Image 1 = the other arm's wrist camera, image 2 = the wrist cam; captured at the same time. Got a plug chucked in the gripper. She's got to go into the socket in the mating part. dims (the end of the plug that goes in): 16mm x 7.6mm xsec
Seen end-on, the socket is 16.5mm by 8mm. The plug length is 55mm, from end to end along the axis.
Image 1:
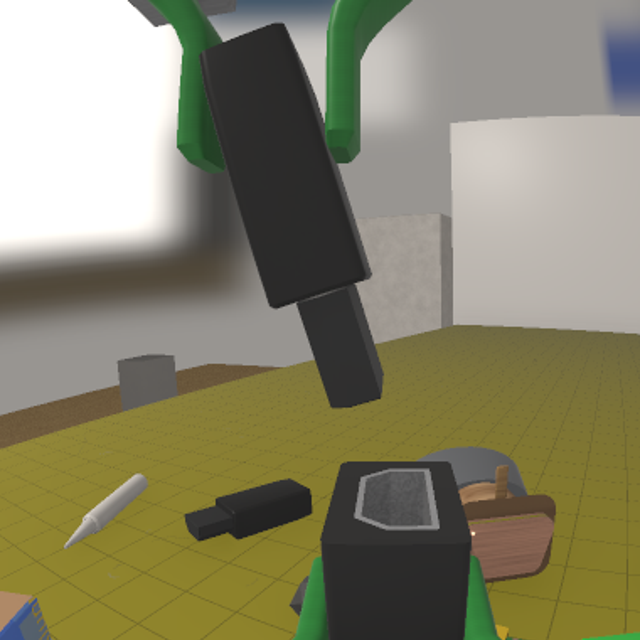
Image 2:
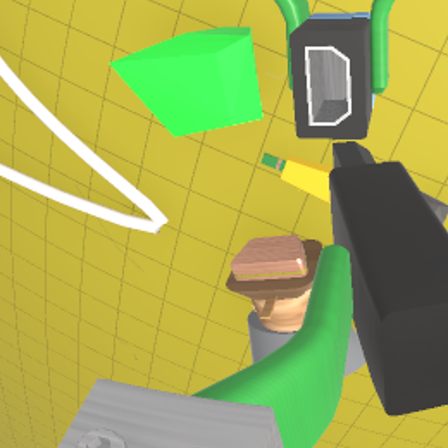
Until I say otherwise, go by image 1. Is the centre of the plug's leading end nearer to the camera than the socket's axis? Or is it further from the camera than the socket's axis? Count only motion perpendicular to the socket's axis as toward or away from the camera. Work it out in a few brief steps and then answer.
Image 1: tip at [359, 392], socket at [395, 495]
Image 2: tip at [351, 175], socket at [328, 86]
Let g be the gap along the axis, d the offset away from image 1's camera, and s the offset to the right in image 1
s ≈ -4.8 mm
In image 1 it looks 15.6 mm out along the axis: 0.91 g + 0.41 d + 0.02 s = 15.6
In image 2 it looks 14.5 mm out along the axis: 0.33 g + 0.81 d + 0.49 s = 14.5
Solving: g = 9.6 mm, d = 16.9 mm
So: Further
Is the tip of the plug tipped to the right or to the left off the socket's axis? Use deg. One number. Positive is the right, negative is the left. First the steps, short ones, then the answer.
Tip at [359, 392]
50 mm back along its center line: [263, 86]
If it were straight, that would be at [356, 68]
The difference has a component of 93.2 px to the left
At about 6.61 px/mm, that's 93.2 / 6.61 = 14.1 mm
Its back end leans asin(14.1 / 50) = 16° that way, so its tip points to the right
So: 16
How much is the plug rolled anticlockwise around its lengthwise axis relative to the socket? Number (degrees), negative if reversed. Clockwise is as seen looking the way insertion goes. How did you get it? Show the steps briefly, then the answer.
Across its tip, its midline runs from [335, 399] to [383, 385]
Matched to the socket, that would run from [335, 399] to [383, 385]
So it's rolled about 0°
So: 0
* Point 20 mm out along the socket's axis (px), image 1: [394, 335]
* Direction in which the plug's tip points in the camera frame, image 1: [0.29, 0.93, 0.24]
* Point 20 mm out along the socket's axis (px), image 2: [312, 118]
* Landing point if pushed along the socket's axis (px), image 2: [356, 157]
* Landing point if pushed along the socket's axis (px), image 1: [360, 451]
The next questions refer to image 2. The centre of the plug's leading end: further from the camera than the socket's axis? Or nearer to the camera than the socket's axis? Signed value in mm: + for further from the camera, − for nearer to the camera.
13.8
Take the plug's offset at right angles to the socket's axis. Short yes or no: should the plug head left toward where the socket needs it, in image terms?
Yes
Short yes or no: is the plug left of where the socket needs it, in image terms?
No
